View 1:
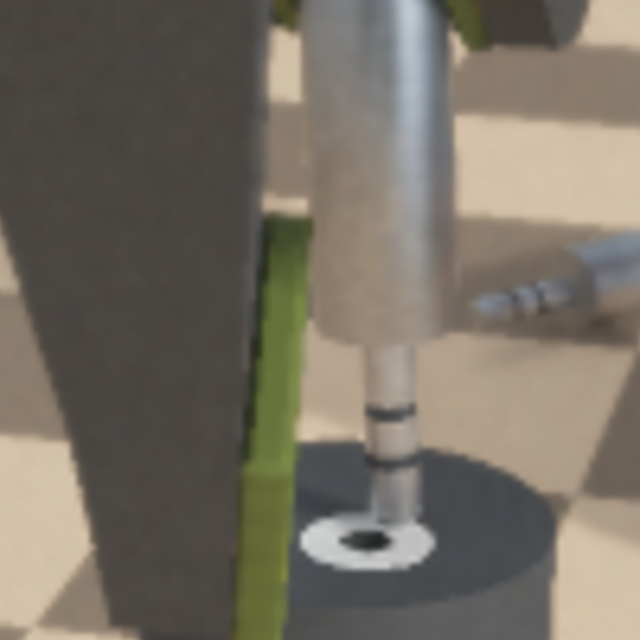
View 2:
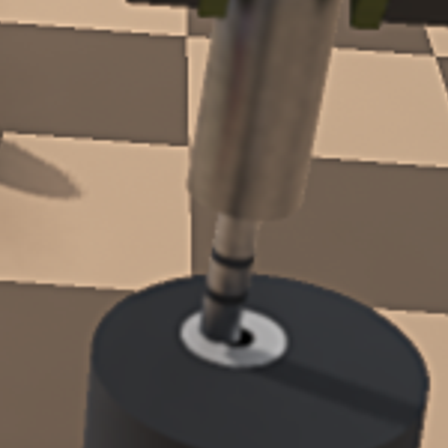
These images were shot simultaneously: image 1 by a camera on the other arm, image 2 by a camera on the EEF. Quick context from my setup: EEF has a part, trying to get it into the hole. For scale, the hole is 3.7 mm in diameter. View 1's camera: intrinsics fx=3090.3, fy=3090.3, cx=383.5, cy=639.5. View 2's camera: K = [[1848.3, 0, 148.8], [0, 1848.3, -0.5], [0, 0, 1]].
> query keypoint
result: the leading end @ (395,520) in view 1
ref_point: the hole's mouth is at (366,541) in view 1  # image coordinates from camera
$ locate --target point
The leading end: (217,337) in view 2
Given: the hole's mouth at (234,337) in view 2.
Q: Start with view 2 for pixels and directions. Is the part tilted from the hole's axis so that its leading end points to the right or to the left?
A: Left
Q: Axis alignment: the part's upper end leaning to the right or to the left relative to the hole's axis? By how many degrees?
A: Right, 3 degrees
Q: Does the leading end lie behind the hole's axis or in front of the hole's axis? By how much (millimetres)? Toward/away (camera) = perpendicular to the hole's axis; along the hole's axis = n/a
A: In front, 1.9 mm
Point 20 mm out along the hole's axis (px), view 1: (372,255)
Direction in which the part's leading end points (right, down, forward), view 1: [0.04, 0.90, 0.42]
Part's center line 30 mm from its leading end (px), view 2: (276,12)
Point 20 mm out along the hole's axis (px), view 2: (258,126)
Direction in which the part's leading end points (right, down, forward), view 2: [-0.14, 0.92, 0.37]
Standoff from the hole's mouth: 0.9 mm
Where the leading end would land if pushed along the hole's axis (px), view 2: (216,347)
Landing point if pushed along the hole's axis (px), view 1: (394,533)
